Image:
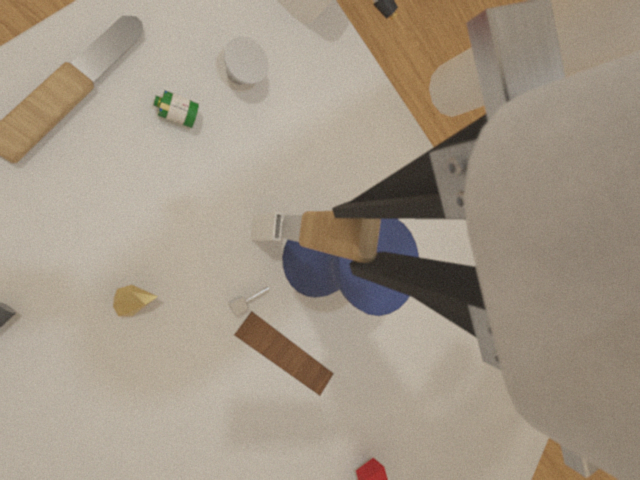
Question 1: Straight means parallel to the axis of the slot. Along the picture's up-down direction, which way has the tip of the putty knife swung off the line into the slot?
Upward
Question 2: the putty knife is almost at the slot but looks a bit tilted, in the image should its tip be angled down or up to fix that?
its tip should be angled down.
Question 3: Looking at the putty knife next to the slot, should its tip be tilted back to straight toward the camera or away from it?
Its tip should be tilted back toward the camera.
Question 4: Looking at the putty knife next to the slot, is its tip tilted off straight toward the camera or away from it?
Its tip is tilted off away from the camera.
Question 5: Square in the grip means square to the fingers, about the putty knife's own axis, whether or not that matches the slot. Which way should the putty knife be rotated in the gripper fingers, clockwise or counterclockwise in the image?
Counterclockwise
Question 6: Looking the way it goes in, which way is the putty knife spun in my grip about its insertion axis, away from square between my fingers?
Clockwise
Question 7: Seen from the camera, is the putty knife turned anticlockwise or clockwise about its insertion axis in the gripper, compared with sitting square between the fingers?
Clockwise
